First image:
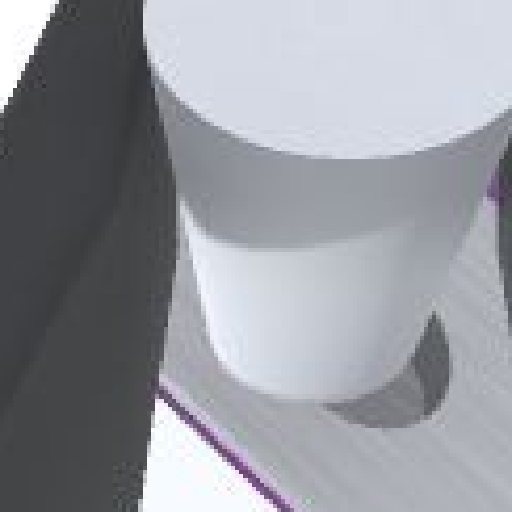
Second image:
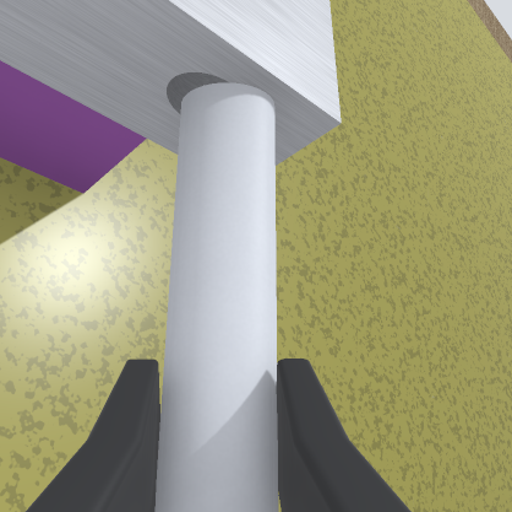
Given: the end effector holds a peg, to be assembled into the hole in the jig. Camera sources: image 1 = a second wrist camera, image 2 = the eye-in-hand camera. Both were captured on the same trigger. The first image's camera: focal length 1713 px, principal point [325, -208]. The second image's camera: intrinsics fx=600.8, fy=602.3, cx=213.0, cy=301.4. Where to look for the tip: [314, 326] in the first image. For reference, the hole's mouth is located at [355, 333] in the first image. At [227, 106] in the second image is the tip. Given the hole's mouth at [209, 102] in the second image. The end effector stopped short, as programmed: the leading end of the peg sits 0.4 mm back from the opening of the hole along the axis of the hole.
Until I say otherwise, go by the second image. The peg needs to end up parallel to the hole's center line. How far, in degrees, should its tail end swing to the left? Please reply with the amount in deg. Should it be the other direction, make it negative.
-1
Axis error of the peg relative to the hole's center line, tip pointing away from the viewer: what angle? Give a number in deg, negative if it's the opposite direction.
-2
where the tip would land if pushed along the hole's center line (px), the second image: [227, 104]
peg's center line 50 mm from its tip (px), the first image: [328, 198]
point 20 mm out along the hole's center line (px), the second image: [207, 182]
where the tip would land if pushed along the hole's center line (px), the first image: [314, 327]
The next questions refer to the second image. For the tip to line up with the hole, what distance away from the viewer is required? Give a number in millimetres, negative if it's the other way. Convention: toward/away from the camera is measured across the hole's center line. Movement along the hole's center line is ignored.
-0.5
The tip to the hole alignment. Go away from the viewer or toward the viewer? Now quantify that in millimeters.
toward, 0.5 mm
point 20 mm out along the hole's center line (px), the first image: [361, 300]
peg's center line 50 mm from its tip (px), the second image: [221, 332]
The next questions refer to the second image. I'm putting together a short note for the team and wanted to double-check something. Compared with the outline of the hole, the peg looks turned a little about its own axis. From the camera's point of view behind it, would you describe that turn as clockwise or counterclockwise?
Counterclockwise
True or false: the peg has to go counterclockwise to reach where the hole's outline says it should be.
False.
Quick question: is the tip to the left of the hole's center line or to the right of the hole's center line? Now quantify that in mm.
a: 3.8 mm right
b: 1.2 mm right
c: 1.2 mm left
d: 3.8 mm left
a
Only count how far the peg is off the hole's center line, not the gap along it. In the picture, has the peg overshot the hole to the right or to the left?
It has overshot to the right.
